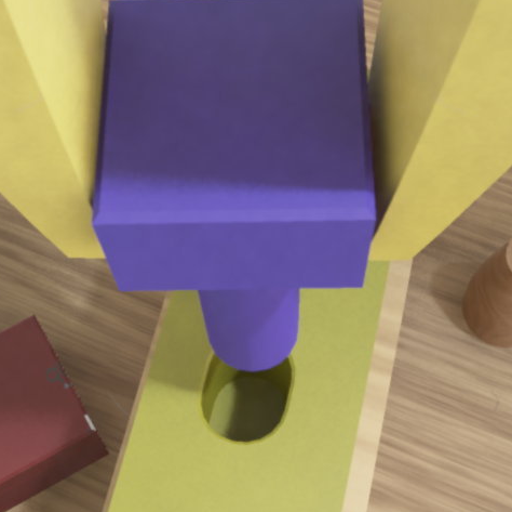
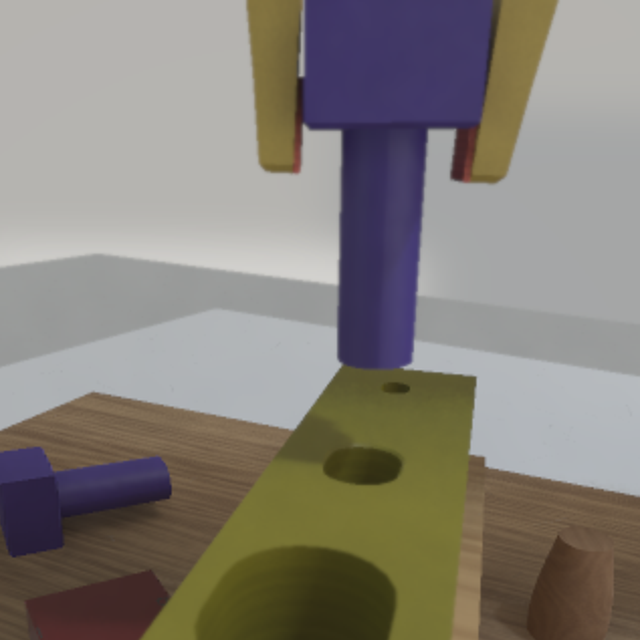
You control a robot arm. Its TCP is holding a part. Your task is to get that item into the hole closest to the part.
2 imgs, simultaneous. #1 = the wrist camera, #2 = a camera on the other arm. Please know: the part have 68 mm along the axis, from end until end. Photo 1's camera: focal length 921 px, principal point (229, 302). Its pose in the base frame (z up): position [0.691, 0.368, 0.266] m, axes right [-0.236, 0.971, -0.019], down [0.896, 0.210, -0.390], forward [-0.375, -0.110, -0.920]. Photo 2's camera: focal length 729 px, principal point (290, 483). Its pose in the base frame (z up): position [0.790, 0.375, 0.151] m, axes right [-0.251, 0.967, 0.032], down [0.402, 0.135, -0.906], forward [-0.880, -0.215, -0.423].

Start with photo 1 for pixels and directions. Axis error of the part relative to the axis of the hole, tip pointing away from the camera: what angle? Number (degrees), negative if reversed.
0
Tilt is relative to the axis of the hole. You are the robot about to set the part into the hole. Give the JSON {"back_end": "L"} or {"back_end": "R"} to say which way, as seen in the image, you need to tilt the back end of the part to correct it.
{"back_end": "R"}
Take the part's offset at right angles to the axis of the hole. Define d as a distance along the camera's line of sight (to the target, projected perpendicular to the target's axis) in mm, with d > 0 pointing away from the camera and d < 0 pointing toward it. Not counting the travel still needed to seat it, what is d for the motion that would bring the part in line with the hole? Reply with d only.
-6.5
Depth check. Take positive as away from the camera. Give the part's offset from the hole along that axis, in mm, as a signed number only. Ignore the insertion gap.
+6.5
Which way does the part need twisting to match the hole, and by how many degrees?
Clockwise, 13°
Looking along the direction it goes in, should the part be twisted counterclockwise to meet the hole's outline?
No.
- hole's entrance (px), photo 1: (246, 385)
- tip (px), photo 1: (252, 312)
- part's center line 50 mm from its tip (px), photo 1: (240, 174)
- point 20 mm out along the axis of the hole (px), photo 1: (246, 353)
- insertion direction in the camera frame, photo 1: [0.02, 0.39, 0.92]
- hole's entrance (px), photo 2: (362, 462)
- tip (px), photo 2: (374, 355)
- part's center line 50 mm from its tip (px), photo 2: (384, 111)
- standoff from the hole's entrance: 24.2 mm
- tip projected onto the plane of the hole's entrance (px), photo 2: (366, 452)
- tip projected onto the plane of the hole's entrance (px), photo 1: (252, 356)
